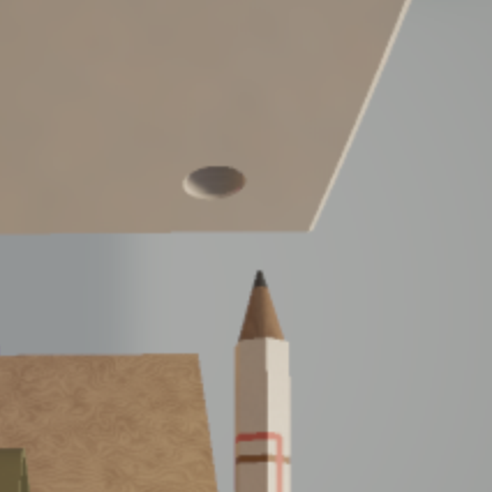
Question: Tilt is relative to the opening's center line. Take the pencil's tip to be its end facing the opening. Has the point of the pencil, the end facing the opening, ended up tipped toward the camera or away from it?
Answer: Toward the camera
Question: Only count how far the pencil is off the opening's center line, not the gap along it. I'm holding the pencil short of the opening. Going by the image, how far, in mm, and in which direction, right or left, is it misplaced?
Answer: 5.5 mm, right
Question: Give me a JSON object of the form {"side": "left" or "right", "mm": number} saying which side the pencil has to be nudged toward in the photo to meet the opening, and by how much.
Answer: {"side": "left", "mm": 5.5}
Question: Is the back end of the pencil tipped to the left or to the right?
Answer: left
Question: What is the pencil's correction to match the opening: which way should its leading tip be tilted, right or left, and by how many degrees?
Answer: Left, 4 degrees
